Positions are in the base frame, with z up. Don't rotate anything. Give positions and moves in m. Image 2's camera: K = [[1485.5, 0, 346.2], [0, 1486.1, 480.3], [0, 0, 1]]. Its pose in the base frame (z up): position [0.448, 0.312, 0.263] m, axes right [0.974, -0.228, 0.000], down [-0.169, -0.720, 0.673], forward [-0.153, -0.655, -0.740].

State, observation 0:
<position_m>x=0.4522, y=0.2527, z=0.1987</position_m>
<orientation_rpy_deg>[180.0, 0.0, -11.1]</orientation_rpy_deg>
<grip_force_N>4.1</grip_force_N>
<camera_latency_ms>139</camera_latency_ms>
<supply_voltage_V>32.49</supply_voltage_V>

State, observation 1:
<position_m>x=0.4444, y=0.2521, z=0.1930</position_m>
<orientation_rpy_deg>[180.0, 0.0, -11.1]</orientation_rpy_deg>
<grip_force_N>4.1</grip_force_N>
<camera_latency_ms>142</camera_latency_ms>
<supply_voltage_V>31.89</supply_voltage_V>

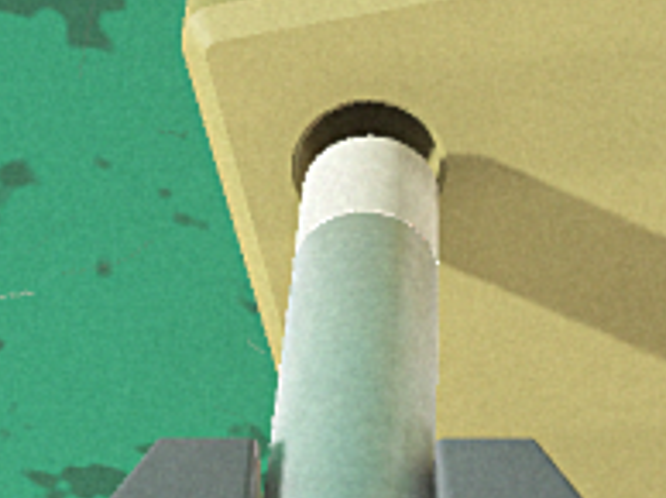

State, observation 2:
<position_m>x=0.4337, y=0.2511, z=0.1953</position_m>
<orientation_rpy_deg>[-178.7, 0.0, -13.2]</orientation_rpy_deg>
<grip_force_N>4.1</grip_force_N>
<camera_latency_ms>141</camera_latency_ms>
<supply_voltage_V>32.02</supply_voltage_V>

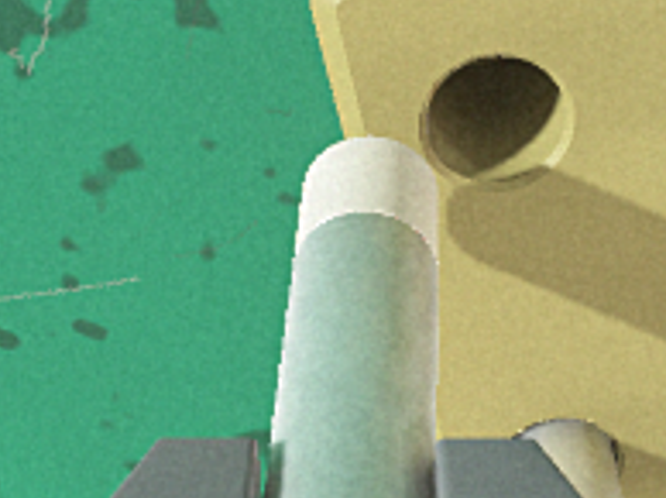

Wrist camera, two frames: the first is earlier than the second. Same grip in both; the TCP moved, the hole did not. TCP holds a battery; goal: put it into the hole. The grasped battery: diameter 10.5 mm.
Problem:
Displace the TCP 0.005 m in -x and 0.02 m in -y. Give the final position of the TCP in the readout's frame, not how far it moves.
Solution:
x=0.4287, y=0.2311, z=0.1953
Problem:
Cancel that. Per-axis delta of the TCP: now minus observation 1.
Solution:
x=-0.0107, y=-0.0010, z=0.0023
